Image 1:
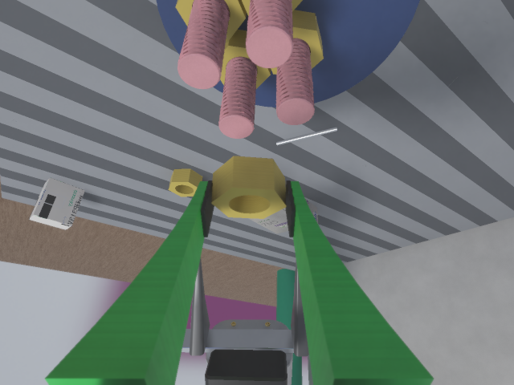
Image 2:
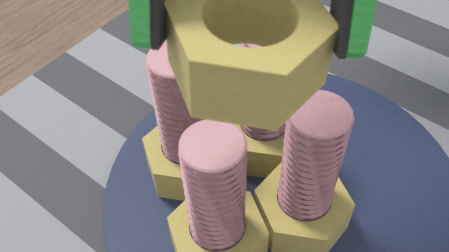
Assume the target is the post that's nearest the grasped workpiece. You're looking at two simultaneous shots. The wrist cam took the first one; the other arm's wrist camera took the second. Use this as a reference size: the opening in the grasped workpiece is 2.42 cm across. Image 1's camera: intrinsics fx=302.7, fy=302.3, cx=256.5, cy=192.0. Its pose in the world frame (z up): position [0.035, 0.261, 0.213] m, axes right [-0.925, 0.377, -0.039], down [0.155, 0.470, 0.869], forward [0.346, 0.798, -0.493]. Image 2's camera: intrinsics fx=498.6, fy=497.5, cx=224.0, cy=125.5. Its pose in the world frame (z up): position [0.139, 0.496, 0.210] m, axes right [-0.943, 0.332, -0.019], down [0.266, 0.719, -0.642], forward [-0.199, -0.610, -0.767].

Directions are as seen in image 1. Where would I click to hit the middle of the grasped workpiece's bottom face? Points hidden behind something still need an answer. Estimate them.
[249, 175]
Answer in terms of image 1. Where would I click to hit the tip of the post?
[236, 128]
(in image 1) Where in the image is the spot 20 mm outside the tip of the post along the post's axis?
[233, 152]
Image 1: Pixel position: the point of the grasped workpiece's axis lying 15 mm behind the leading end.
[249, 196]
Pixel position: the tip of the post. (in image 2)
[212, 143]
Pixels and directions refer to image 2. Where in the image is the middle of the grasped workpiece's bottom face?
[245, 72]
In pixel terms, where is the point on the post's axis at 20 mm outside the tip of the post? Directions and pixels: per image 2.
[209, 103]
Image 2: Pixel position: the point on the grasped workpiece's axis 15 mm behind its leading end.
[248, 31]
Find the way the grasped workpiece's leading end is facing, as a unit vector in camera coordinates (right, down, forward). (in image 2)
[-0.03, 0.63, 0.78]
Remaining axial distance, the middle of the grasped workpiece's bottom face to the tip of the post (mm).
35.4 mm
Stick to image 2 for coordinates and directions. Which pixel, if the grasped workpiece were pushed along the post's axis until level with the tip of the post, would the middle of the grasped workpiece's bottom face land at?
[243, 148]
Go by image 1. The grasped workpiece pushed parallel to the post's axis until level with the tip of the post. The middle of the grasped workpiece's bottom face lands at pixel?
[252, 130]
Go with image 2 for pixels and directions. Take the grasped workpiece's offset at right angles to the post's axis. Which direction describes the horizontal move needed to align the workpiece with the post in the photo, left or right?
Left
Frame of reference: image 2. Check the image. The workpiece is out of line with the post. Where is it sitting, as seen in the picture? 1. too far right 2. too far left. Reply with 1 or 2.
1
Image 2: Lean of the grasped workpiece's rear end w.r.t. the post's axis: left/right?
Right
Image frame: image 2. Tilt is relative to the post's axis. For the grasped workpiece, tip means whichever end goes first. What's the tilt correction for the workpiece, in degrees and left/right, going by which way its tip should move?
2.7° right
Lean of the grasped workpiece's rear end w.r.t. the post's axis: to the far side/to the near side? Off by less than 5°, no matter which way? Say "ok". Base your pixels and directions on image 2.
ok
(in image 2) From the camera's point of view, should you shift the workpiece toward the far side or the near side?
The far side
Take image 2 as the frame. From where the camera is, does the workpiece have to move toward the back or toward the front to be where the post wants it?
back
